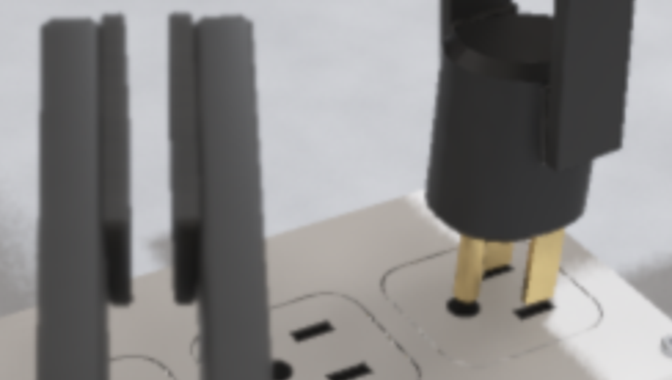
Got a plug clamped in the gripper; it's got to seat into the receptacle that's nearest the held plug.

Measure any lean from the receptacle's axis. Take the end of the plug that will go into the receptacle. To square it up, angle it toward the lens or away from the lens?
Away from the lens
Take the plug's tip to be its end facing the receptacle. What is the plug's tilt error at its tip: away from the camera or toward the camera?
The tip is off by 6° toward the camera.
